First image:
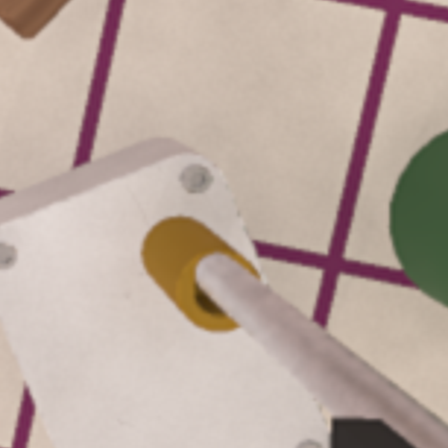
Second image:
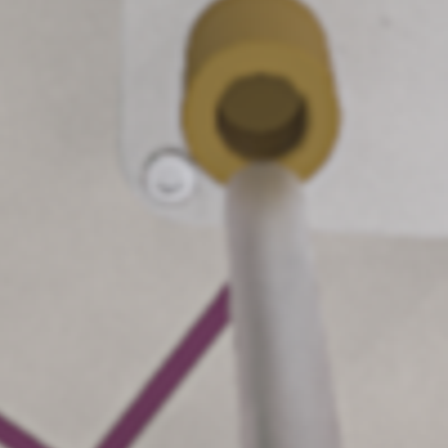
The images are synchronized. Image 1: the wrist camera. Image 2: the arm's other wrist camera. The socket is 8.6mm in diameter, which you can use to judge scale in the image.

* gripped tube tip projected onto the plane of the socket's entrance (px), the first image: (205, 263)
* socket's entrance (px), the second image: (261, 119)
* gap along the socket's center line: 6.8 mm
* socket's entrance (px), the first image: (220, 292)
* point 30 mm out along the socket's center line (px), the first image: (284, 353)
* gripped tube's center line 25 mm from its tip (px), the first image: (260, 311)
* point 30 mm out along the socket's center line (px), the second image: (266, 214)
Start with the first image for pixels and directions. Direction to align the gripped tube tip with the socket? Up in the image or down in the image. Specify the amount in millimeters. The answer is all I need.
5.0 mm down
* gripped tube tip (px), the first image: (218, 275)
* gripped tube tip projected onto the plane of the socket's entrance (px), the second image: (262, 179)
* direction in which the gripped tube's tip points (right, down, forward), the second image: [-0.06, -0.40, 0.91]
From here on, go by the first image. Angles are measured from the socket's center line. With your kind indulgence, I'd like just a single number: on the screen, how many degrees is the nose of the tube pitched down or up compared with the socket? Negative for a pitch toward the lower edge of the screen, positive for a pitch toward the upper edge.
-4°
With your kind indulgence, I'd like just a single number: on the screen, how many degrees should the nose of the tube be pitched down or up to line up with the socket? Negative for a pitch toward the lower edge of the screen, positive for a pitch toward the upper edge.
+4°
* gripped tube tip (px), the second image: (263, 200)
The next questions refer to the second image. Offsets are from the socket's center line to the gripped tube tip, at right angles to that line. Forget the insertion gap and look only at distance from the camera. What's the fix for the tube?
Move it toward the camera.
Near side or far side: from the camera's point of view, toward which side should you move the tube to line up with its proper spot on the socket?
Near side
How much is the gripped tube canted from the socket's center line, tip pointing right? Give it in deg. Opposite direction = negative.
-1
